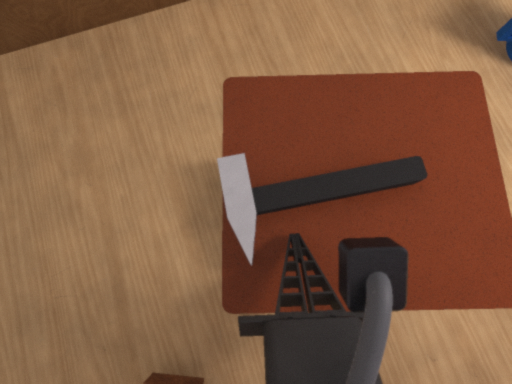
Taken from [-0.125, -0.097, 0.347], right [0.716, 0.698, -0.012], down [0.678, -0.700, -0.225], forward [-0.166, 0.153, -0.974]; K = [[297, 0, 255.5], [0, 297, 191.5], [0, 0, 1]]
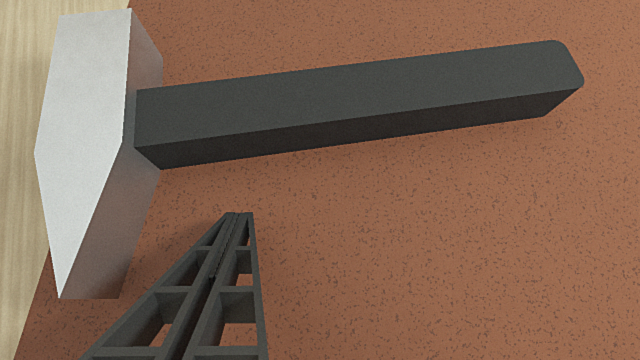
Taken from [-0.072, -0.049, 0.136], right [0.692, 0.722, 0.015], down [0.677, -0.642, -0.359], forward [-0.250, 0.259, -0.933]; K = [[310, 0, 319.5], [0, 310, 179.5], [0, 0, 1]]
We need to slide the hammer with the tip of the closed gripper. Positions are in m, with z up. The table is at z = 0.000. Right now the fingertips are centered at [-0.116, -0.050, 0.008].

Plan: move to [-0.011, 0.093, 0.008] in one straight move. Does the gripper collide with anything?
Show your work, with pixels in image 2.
Path of the gripper's tip: [240, 220] to [636, 172]
Height above the table: 0.008 m to 0.008 m
Nothing is in the way.
Answer: No
